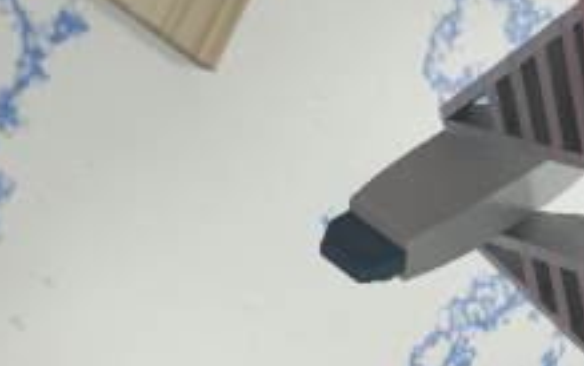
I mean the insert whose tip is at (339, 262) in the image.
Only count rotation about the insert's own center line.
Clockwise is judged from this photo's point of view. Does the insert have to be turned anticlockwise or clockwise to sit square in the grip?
anticlockwise

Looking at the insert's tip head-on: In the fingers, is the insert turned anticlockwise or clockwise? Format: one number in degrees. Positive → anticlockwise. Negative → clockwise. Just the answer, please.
-26
